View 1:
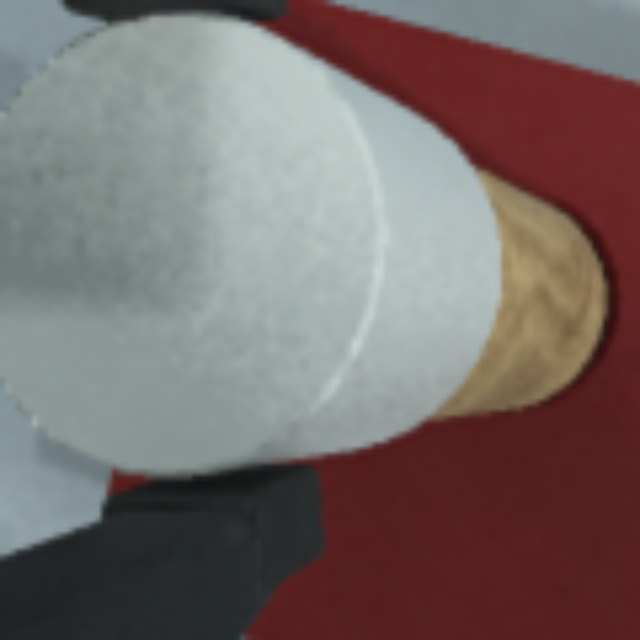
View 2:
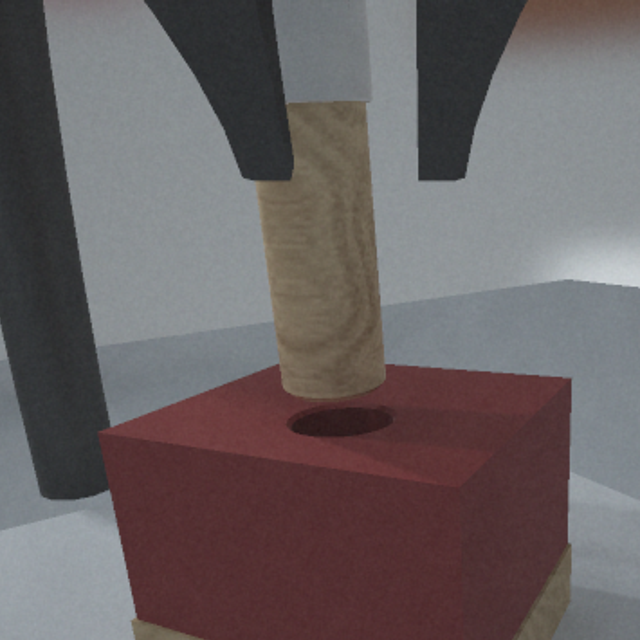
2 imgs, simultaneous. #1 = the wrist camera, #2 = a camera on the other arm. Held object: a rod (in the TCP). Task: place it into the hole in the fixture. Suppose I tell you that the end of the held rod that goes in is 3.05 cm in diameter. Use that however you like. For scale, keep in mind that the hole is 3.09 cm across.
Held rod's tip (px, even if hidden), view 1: (497, 302)
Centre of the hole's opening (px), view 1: (503, 300)
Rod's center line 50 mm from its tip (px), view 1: (400, 286)
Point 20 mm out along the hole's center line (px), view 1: (473, 304)
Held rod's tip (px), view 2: (335, 386)
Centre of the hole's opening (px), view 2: (342, 418)
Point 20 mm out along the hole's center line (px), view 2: (336, 353)
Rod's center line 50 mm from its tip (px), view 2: (317, 211)
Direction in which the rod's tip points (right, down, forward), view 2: [0.05, 0.92, 0.40]
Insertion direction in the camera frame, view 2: [0.04, 0.94, 0.33]
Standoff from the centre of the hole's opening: 10 mm
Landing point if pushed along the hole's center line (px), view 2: (338, 418)
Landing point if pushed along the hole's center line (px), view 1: (512, 300)
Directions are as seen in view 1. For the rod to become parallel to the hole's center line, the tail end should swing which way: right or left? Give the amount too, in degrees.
0°
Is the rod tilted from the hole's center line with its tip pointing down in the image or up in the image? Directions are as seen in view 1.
Down
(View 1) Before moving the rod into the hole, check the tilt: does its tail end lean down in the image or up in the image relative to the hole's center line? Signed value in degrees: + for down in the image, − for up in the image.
-4
